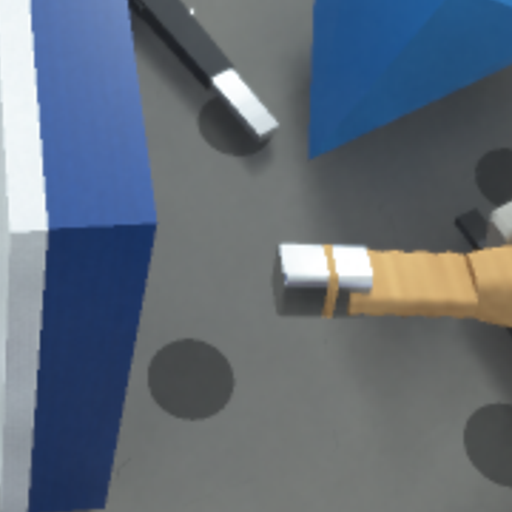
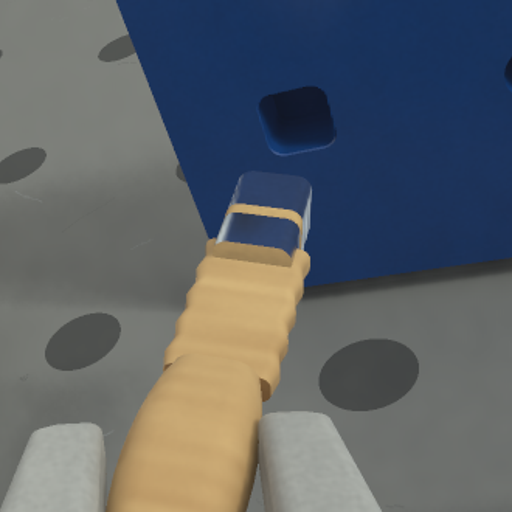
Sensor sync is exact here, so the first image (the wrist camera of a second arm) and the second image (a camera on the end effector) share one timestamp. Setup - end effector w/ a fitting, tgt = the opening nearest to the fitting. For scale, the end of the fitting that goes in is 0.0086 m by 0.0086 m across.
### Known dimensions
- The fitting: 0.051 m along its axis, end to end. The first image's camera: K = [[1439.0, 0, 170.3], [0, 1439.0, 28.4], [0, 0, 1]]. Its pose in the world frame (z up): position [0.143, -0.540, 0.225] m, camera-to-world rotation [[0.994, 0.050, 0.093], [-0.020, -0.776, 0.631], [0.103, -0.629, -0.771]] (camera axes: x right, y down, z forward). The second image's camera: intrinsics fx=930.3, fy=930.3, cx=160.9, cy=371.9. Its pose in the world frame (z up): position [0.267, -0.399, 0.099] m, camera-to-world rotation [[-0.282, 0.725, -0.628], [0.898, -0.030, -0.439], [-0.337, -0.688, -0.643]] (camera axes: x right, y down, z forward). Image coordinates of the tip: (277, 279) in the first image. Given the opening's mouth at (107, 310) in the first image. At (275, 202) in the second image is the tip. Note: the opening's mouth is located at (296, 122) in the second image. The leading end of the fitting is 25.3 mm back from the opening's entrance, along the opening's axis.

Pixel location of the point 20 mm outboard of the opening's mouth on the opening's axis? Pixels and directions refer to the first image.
(239, 302)
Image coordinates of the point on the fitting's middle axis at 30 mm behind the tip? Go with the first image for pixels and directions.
(474, 285)
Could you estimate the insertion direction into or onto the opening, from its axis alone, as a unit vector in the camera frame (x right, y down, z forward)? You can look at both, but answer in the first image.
[-0.99, 0.03, -0.16]
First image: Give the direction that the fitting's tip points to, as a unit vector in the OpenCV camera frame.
[-0.99, -0.04, -0.10]
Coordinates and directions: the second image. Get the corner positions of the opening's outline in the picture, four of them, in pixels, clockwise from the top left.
(254, 99), (322, 84), (338, 144), (272, 157)
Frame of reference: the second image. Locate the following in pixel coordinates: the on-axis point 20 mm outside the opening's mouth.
(282, 208)
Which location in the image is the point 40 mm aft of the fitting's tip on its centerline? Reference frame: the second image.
(187, 472)
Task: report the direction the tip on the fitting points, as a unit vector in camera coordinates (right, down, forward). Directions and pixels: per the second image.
[0.28, -0.73, 0.63]
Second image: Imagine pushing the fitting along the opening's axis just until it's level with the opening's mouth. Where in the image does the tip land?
(295, 90)
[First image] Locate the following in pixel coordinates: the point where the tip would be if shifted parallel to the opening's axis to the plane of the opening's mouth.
(108, 289)
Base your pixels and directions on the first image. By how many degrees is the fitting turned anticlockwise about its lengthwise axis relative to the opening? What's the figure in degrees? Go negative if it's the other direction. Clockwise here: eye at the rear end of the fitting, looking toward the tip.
-17
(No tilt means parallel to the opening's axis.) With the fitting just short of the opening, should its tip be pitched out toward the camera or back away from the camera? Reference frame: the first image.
Out toward the camera
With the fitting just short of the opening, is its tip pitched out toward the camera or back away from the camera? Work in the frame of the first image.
Back away from the camera
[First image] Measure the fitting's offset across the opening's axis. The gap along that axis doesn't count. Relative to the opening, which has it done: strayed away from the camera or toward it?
toward
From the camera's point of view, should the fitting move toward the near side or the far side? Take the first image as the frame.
Toward the far side.
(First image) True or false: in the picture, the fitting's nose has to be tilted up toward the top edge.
False
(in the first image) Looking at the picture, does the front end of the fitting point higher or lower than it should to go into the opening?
higher
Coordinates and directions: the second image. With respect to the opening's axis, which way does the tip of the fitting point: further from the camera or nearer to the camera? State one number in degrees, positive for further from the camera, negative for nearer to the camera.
-2
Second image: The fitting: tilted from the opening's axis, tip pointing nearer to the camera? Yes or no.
Yes
